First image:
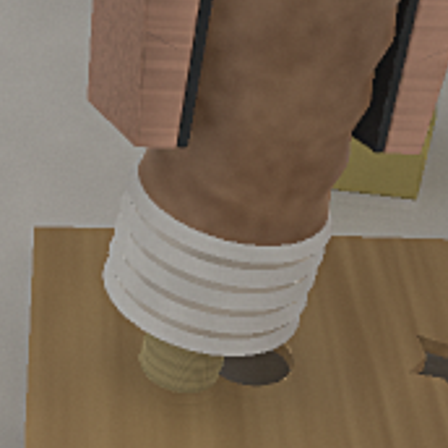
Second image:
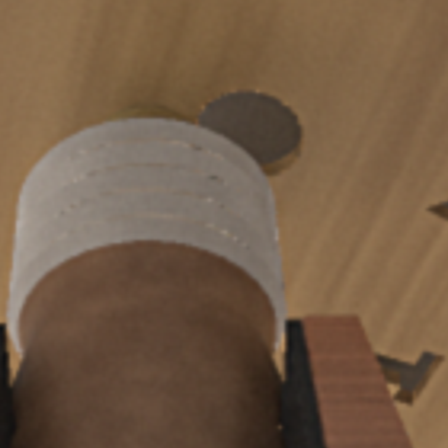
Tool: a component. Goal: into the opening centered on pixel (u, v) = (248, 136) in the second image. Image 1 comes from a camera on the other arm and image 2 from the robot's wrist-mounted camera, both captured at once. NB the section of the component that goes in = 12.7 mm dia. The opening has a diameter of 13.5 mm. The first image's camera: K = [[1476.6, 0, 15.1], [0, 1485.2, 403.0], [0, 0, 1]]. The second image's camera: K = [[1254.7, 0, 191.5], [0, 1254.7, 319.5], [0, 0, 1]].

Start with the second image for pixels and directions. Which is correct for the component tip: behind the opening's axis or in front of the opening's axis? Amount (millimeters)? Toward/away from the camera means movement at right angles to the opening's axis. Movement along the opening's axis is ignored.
3 mm behind

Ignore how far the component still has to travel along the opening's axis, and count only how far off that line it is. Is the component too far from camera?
Yes

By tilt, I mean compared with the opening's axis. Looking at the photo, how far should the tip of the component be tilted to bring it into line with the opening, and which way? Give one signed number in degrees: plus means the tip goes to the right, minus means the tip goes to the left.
9°

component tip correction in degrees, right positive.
9
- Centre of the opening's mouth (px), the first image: (250, 356)
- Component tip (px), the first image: (178, 368)
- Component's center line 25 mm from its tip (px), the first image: (218, 236)
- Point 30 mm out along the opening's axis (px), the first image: (275, 199)
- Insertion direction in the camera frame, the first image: [-0.01, 0.74, 0.67]
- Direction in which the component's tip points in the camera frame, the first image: [-0.17, 0.75, 0.64]
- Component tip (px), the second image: (146, 142)
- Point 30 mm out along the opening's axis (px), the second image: (220, 307)
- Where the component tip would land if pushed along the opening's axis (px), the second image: (148, 136)
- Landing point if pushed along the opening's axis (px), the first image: (177, 373)

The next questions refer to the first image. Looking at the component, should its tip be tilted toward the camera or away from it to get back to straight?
away

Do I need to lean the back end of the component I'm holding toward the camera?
Yes.
